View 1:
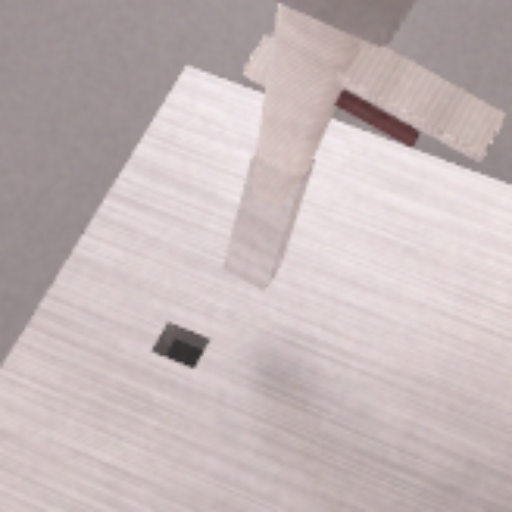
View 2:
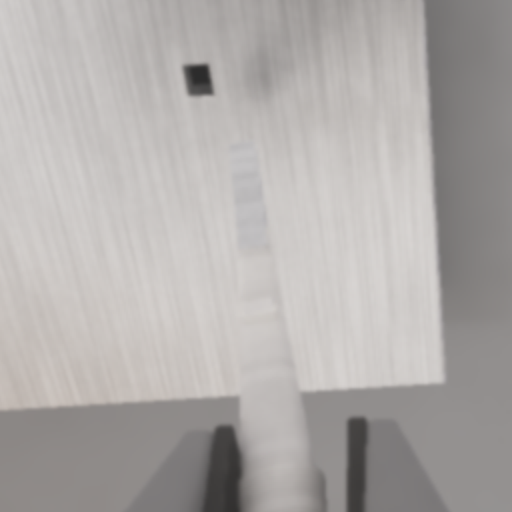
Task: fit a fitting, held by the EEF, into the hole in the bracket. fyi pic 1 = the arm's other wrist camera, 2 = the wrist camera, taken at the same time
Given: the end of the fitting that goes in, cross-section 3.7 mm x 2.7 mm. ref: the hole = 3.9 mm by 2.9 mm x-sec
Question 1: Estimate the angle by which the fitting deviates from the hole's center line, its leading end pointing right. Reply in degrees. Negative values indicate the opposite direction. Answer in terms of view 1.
-17
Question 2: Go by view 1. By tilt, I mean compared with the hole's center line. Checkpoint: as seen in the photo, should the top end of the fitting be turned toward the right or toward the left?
left
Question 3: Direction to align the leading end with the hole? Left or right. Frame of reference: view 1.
left
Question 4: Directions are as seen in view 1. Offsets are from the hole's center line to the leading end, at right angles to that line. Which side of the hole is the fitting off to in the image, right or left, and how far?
Right, 7 mm
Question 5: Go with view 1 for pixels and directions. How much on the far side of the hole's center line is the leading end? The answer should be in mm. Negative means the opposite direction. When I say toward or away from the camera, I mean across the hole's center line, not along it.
0
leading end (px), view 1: x=251, y=268
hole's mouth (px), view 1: x=180, y=344
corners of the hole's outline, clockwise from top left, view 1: x=168, y=320, x=210, y=338, x=193, y=367, x=151, y=350
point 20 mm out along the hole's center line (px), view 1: x=125, y=204
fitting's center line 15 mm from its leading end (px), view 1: x=286, y=150
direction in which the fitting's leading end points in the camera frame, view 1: [-0.24, 0.36, 0.90]
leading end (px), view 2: x=244, y=153
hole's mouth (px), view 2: x=198, y=81
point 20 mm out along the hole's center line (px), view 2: x=164, y=184
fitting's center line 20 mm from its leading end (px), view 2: x=261, y=311
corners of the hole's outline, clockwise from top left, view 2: x=181, y=65, x=208, y=64, x=214, y=96, x=187, y=97
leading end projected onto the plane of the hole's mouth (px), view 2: x=251, y=118
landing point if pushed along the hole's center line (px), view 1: x=264, y=315
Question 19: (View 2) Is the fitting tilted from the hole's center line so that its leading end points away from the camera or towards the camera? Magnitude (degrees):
11° towards
